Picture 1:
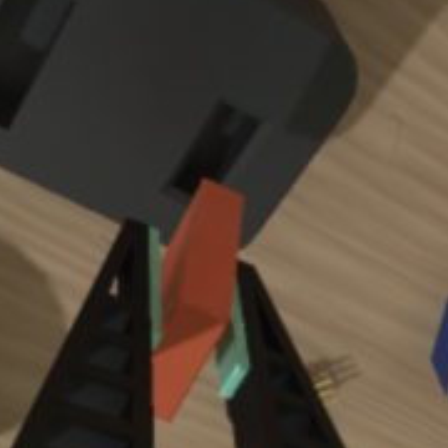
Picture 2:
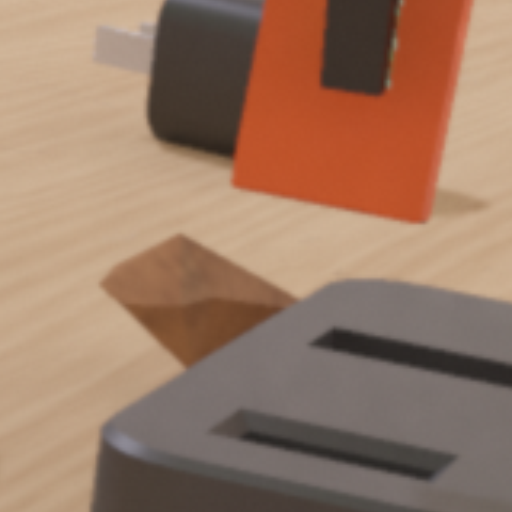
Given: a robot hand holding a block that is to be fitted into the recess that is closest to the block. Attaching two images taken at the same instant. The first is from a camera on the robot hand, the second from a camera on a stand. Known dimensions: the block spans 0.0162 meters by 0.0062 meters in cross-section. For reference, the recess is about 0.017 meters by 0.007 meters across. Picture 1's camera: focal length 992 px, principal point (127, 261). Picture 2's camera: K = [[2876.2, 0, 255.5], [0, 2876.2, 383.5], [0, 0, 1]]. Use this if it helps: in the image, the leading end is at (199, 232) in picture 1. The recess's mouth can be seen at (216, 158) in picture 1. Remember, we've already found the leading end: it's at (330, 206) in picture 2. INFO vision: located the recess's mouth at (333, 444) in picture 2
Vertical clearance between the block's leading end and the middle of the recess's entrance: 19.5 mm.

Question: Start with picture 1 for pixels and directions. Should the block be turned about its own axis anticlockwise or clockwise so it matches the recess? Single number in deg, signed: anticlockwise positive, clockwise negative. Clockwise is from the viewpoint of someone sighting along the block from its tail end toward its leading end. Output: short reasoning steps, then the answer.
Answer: Across its leading end, its midline runs from (180, 223) to (218, 241)
Matched to the recess, that would run from (181, 221) to (217, 242)
So it's rolled about 6° anticlockwise
Answer: -6
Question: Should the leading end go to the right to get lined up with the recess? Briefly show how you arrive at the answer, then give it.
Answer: Leading end at (199, 232), recess at (216, 158)
Gap along the axis ≈ 19.5 mm
Pushed straight in, it lands at (192, 172)
Its miss has a component of 25.1 px to the left
Scale that way ≈ 6.2 px/mm
Offset = 25.1 / 6.2 = 4.0 mm
Answer: yes
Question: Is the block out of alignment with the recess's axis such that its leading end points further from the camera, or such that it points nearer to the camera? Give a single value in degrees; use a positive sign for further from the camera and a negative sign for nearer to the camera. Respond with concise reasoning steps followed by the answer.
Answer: If it were straight, the block would be seen about 30° from end-on
It's seen about 25° from end-on
Its tail end leans 30 - 25 = 5° nearer to the camera, so its leading end points further from the camera
Answer: 5
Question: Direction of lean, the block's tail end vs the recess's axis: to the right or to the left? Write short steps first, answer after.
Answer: Leading end at (199, 232)
30 mm back along its center line: (179, 338)
If it were straight, that would be at (213, 357)
The difference has a component of 31.2 px to the left
At about 8.38 px/mm, that's 31.2 / 8.38 = 3.7 mm
Its tail end leans asin(3.7 / 30) = 7° that way, so its leading end points to the right
Answer: left
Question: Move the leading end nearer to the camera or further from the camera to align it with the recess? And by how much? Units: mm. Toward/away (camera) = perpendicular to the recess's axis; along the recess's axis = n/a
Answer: 1.8 mm nearer
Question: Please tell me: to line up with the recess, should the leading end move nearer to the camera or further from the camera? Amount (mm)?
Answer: 1.8 mm nearer
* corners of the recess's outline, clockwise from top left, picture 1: (225, 105), (263, 125), (207, 208), (171, 190)
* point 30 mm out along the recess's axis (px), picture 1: (232, 255)
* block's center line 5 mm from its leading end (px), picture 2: (341, 147)
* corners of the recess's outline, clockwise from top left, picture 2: (226, 432), (251, 414), (440, 456), (420, 475)
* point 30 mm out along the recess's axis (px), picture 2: (386, 94)
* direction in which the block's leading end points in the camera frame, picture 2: [-0.19, 0.98, 0.10]
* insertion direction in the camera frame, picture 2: [-0.14, 0.96, 0.25]
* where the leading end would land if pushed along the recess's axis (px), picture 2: (297, 429)
